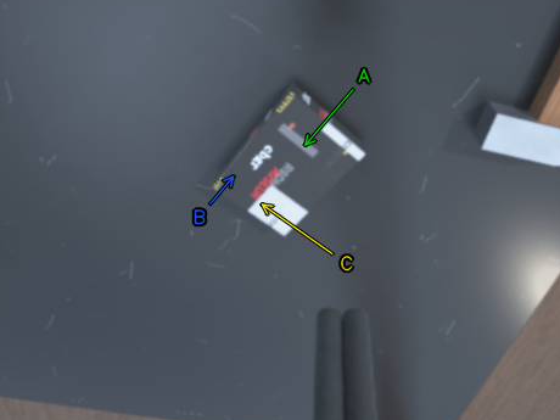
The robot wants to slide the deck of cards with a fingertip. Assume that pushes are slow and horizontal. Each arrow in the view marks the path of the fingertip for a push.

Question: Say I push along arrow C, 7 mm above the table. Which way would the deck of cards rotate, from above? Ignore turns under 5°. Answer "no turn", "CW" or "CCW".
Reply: CW
